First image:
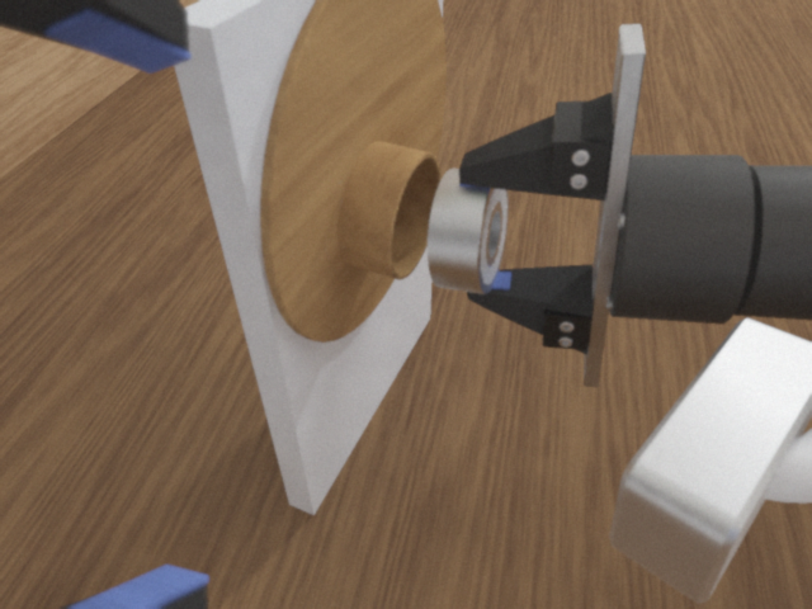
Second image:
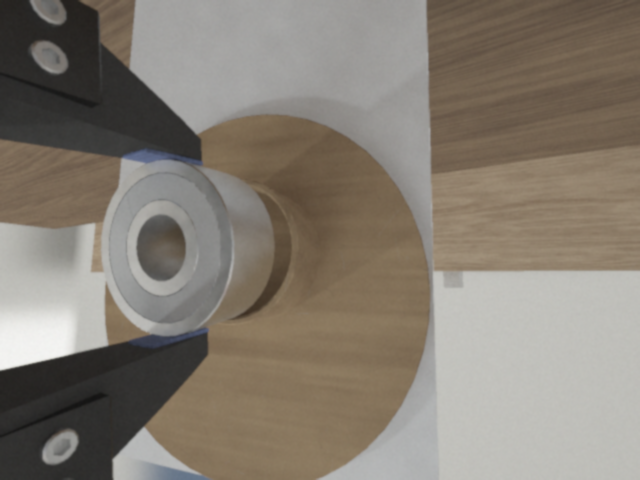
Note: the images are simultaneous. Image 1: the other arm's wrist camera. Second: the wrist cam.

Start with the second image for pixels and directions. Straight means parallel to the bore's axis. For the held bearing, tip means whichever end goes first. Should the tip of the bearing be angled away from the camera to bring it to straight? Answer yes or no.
yes

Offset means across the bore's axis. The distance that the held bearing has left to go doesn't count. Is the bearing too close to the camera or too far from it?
Too close

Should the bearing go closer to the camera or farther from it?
Farther

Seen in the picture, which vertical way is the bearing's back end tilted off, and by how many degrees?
Down, 7.4°

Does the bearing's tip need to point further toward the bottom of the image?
Yes

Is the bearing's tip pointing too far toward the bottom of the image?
No
